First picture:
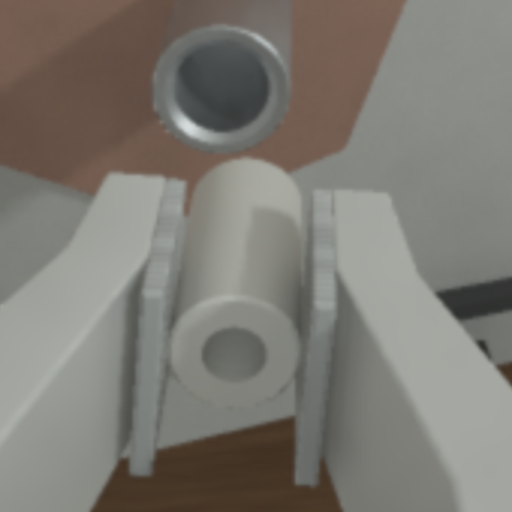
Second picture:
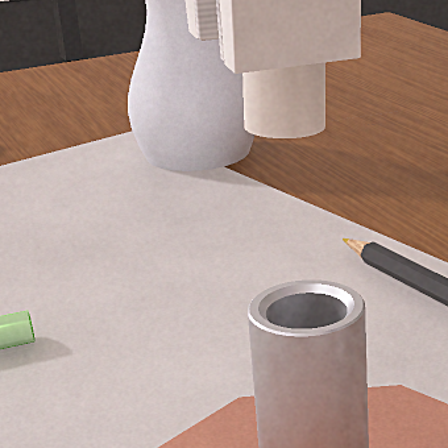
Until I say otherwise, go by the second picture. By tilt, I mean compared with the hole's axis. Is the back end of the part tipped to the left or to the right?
right

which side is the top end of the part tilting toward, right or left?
right

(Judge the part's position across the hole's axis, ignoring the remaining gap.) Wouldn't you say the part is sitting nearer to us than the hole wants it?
No

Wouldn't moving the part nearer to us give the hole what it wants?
Yes

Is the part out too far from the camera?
Yes

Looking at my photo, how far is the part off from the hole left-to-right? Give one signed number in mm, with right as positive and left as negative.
-2.1 mm
